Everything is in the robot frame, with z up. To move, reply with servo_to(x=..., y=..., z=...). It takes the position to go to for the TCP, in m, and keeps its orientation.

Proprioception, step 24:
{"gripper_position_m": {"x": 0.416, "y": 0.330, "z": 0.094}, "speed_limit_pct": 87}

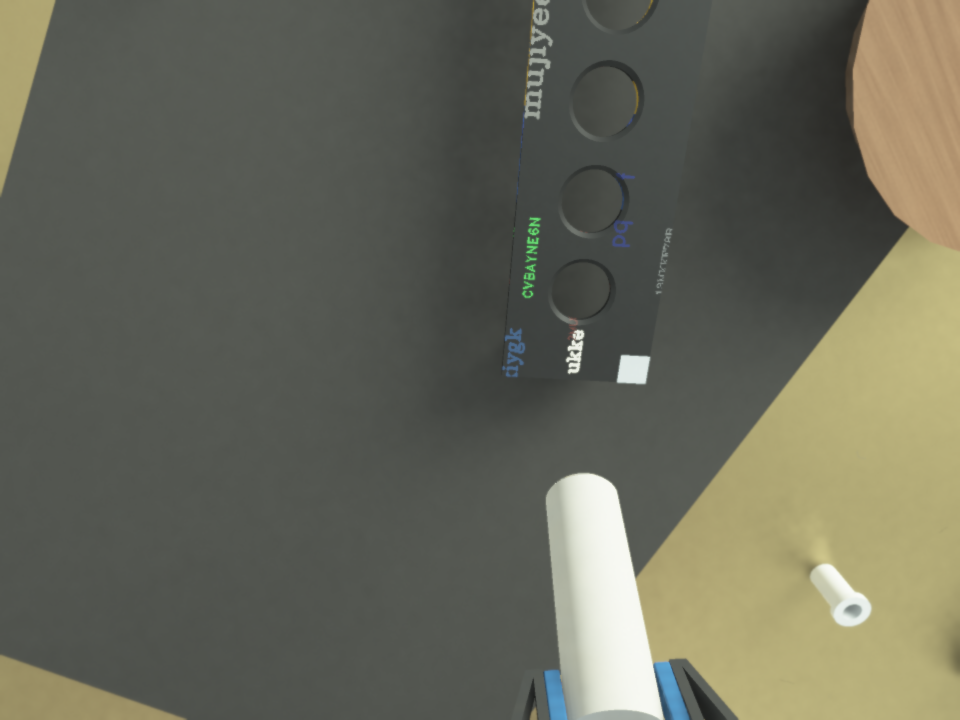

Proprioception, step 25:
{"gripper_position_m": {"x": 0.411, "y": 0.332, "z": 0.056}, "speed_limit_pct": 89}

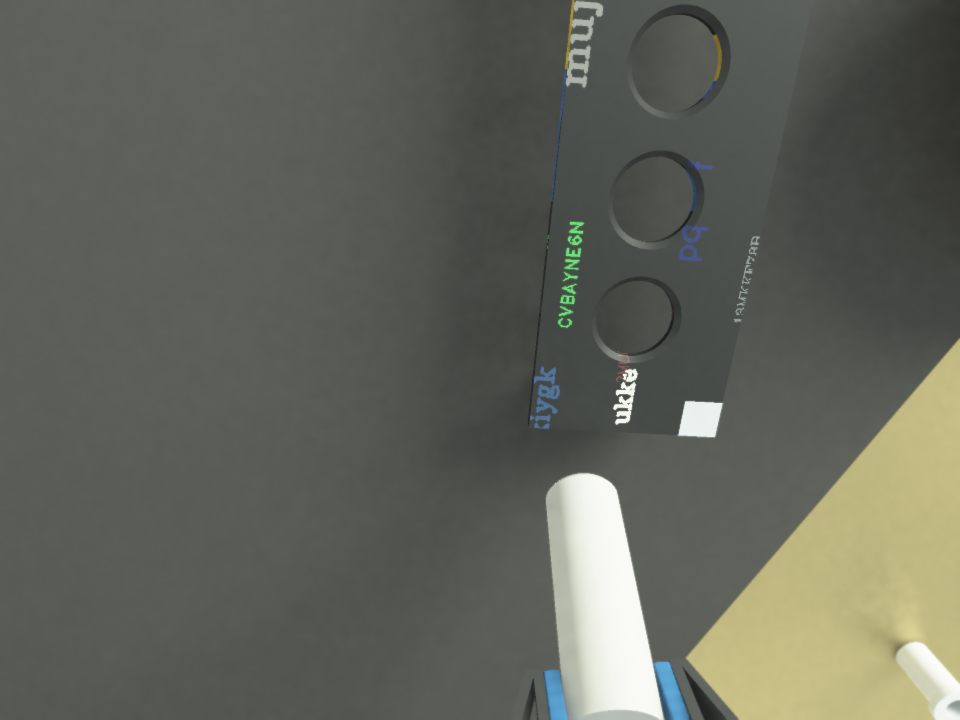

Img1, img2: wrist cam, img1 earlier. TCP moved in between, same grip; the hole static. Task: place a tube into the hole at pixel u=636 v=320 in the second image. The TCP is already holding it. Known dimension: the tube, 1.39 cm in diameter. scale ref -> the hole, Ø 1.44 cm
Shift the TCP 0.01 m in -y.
servo_to(x=0.411, y=0.322, z=0.056)
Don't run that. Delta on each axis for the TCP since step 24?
{"x": -0.005, "y": 0.002, "z": -0.038}
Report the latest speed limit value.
89%
